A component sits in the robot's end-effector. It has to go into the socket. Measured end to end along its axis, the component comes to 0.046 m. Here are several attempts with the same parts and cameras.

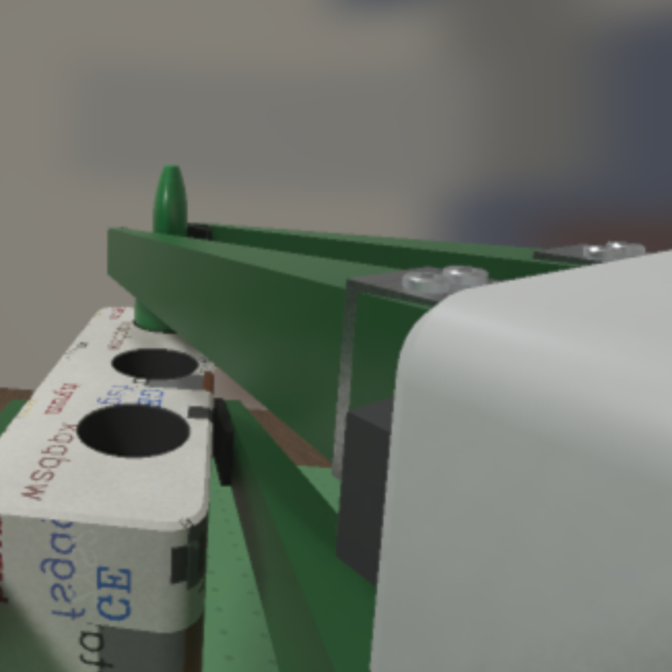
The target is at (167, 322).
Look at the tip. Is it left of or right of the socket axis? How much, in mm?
0.0 mm
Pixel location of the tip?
(167, 321)
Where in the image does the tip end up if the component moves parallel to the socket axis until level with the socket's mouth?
(167, 322)

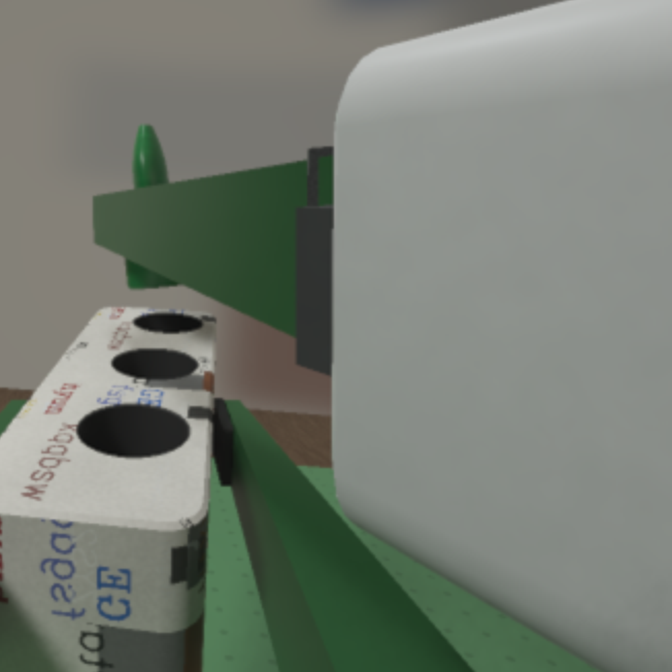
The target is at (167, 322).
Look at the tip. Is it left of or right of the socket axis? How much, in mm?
Left, 2.1 mm
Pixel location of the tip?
(161, 285)
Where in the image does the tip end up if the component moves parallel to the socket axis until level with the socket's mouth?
(160, 323)

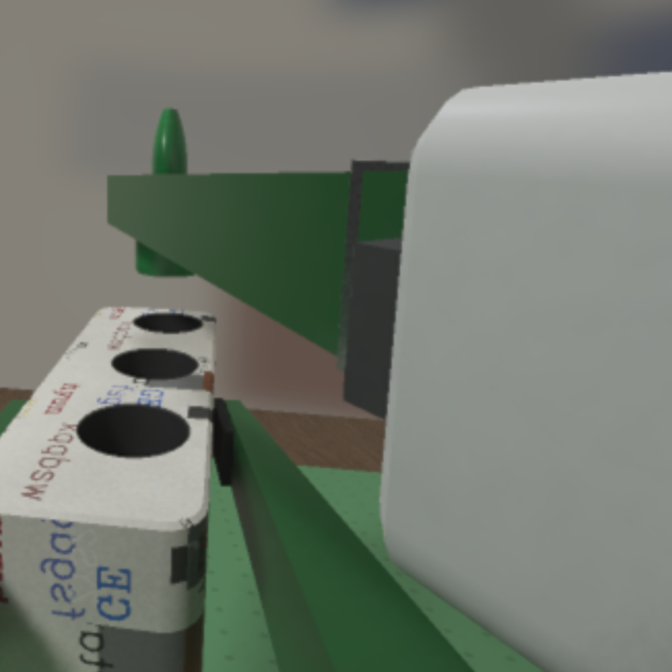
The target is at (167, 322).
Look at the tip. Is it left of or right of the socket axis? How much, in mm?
Right, 0.1 mm
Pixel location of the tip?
(169, 271)
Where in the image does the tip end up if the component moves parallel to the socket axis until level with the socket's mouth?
(168, 322)

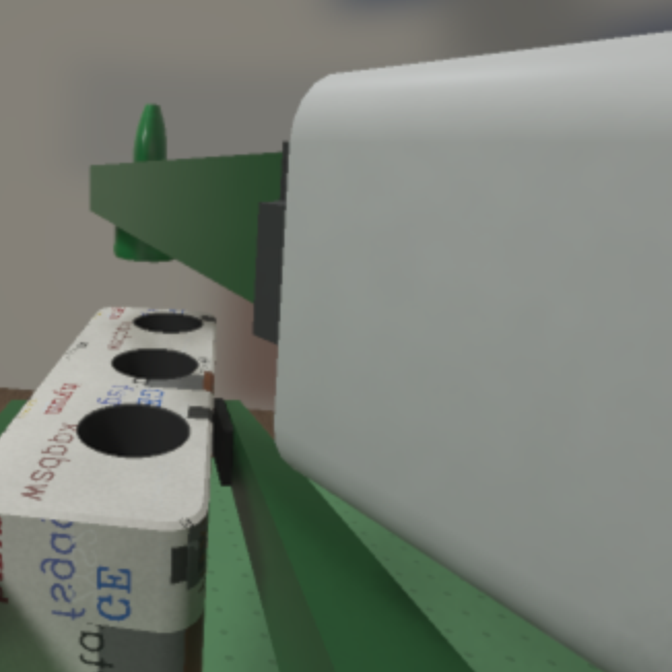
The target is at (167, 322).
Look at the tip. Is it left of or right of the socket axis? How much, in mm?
Left, 7.2 mm
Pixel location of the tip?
(145, 256)
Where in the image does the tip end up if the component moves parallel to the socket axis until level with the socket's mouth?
(144, 311)

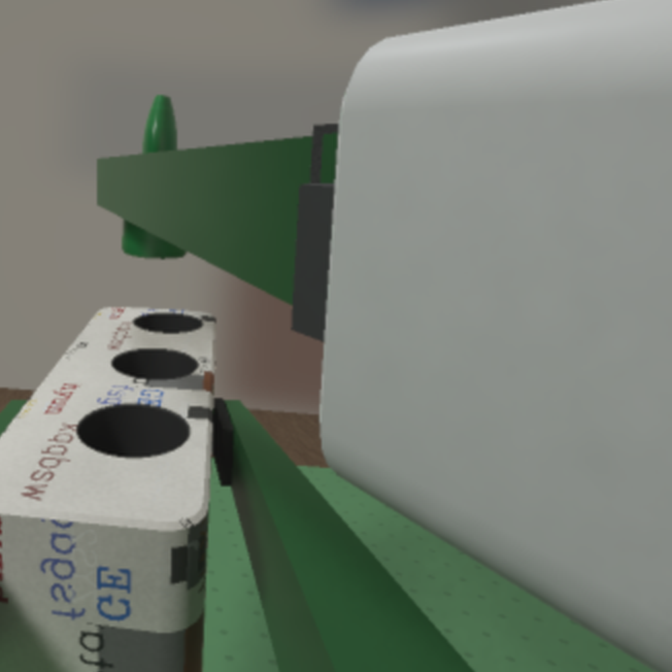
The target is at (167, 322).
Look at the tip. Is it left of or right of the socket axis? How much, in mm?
Left, 4.5 mm
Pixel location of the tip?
(154, 253)
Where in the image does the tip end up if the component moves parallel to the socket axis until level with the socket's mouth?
(153, 315)

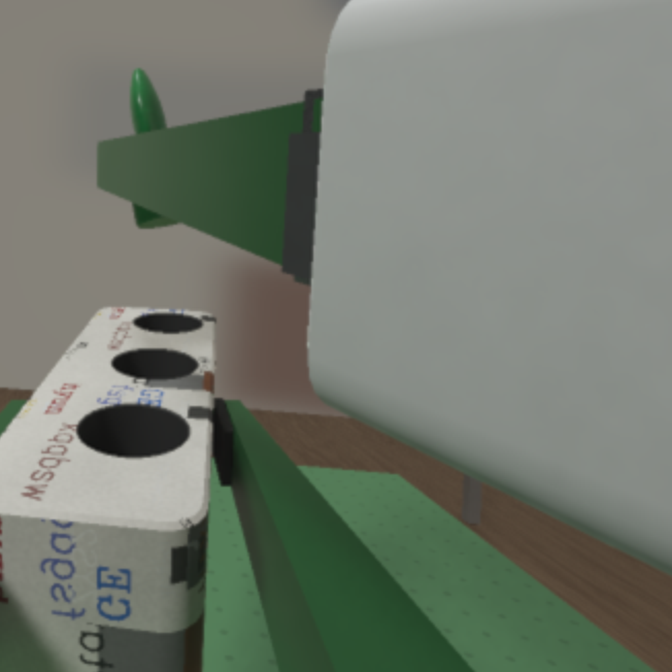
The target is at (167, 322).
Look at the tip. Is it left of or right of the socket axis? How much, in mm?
Left, 0.3 mm
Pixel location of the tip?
(169, 221)
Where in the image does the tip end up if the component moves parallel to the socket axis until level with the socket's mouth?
(166, 317)

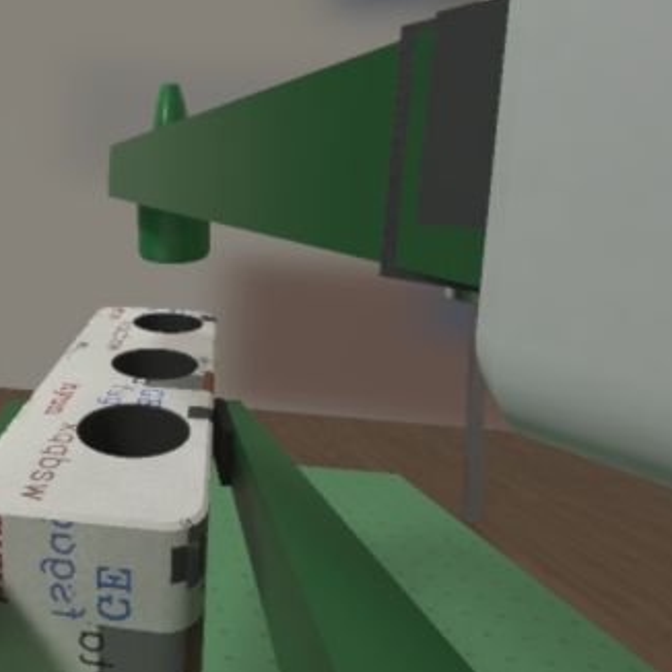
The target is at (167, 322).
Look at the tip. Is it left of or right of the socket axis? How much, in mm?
Right, 1.4 mm
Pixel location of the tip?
(174, 253)
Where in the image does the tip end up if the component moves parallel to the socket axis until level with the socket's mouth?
(172, 329)

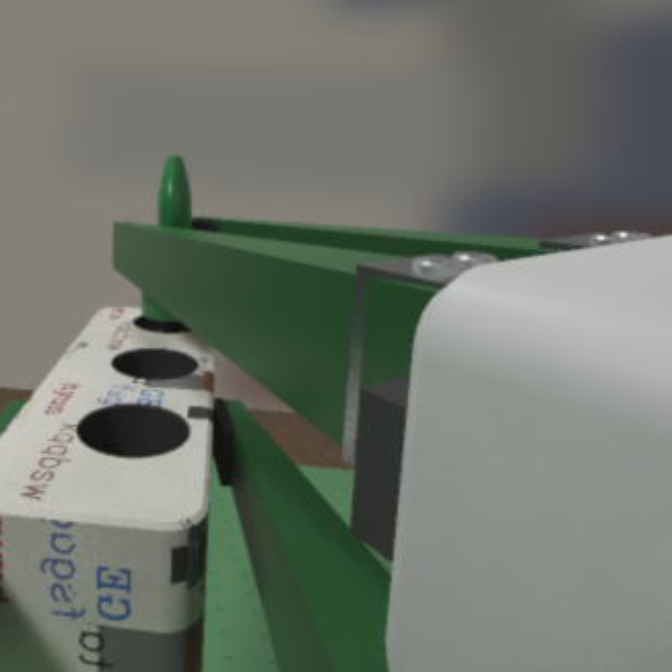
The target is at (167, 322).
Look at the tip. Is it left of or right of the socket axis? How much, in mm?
Right, 2.1 mm
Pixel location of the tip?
(175, 314)
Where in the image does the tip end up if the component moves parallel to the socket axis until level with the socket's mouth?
(175, 322)
